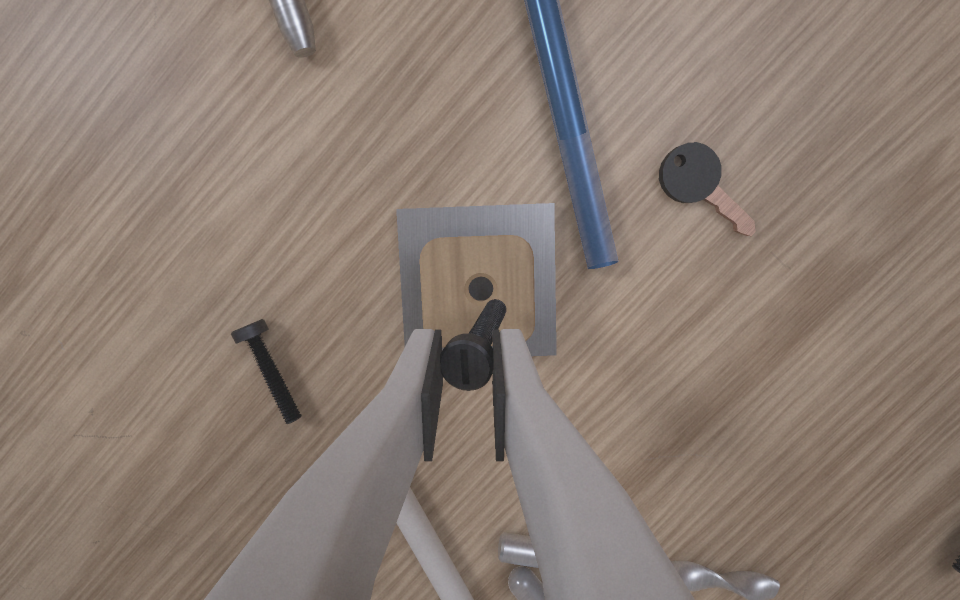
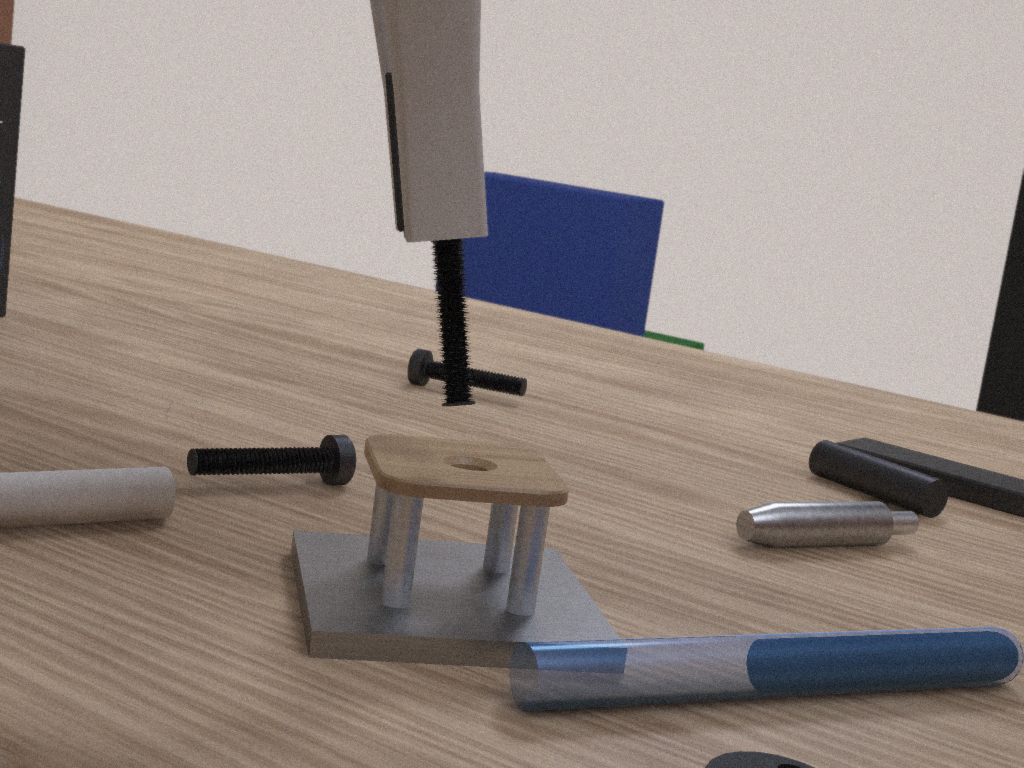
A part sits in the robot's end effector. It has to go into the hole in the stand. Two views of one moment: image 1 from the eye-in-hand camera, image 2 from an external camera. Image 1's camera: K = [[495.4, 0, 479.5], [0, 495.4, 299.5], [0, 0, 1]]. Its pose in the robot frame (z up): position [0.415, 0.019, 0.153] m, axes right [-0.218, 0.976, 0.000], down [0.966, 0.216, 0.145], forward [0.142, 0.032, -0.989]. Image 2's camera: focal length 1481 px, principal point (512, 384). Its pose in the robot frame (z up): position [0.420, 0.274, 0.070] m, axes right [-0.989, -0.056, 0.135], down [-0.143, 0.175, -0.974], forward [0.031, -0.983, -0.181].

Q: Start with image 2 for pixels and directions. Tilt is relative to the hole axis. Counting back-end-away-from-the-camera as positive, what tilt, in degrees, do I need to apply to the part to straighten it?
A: -10 degrees
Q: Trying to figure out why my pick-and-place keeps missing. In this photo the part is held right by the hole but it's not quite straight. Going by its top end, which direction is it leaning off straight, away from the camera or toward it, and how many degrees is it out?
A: Away from the camera, 10°
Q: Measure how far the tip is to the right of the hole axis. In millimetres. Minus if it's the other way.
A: -3.3
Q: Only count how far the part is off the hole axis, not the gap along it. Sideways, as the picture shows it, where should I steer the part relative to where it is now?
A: Further right
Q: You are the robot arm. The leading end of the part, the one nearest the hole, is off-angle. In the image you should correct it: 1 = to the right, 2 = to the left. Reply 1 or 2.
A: 2
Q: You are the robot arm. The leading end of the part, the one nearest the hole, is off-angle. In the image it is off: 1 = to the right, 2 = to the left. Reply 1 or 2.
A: 1
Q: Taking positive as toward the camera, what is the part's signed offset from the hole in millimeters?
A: +4.7 mm
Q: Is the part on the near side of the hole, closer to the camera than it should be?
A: Yes
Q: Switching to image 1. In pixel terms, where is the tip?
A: (496, 309)
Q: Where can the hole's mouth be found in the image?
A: (480, 289)
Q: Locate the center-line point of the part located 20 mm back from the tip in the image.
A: (481, 336)
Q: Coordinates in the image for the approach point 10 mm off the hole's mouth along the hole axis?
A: (481, 294)
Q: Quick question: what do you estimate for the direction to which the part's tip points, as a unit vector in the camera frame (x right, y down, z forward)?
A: [0.20, -0.31, 0.93]
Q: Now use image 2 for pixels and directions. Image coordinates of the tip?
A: (458, 405)
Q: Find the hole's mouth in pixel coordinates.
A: (470, 463)
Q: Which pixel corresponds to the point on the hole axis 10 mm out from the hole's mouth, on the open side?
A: (477, 407)
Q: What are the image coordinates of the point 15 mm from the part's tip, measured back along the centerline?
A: (452, 317)
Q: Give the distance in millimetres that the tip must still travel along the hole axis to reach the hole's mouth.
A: 10.8 mm
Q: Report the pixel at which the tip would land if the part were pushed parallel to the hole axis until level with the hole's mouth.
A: (450, 467)
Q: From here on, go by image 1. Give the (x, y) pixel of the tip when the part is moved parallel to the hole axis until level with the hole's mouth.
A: (494, 302)
